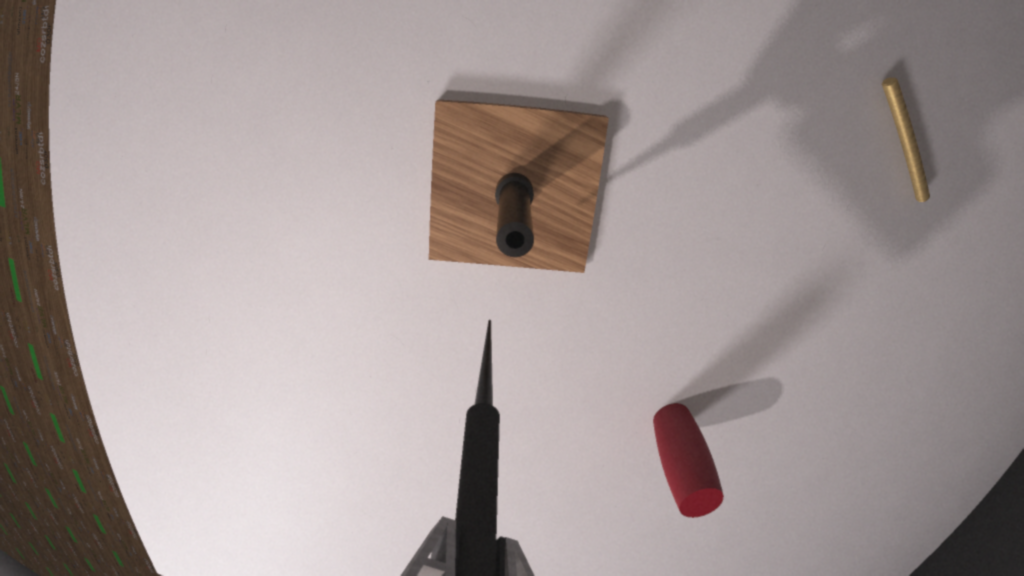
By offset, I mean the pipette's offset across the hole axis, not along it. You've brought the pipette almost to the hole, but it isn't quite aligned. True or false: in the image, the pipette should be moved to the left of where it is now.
False

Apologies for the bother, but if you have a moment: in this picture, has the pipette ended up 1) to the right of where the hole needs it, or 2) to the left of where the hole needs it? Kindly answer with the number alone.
2

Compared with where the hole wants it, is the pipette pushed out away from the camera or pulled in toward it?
Pushed out
